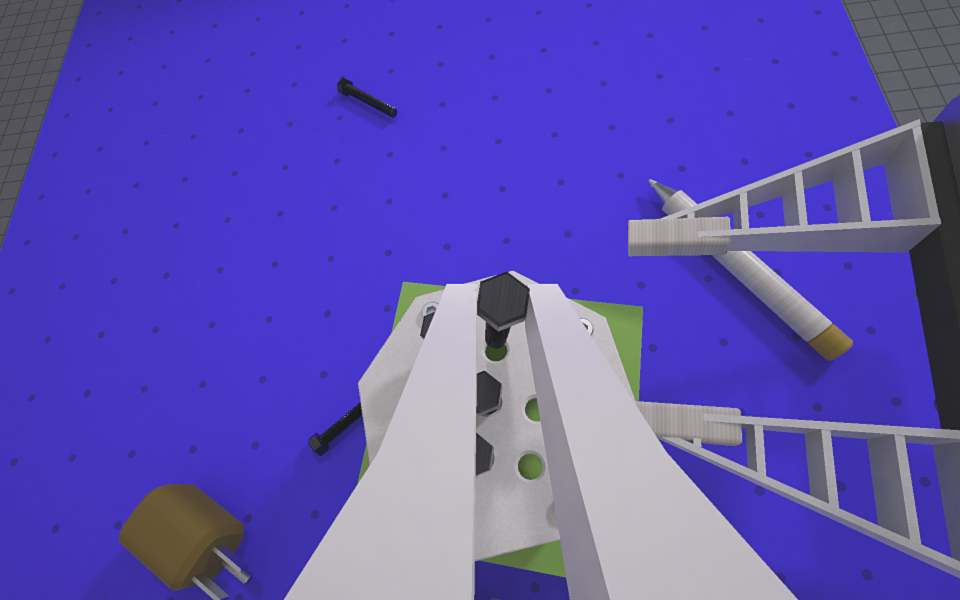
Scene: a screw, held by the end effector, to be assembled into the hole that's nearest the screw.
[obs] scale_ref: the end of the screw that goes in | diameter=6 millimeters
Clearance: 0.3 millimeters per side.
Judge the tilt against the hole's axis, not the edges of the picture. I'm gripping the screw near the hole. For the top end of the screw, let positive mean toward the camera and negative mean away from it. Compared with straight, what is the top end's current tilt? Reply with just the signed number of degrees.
8.2
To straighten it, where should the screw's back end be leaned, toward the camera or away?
It should be leaned away from the camera.
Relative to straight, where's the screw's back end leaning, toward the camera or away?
It's leaning toward the camera.
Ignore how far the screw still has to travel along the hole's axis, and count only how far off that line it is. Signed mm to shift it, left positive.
1.0 mm
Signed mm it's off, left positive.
-1.0 mm
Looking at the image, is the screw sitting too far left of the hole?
No
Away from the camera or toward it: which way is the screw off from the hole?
away
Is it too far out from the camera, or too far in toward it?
Too far out from the camera, 0.6 mm.
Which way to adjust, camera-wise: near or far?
Near.
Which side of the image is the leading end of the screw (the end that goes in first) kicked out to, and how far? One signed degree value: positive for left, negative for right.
4.5°
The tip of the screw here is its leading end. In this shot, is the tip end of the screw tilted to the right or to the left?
It's tilted to the left.
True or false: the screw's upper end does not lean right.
false
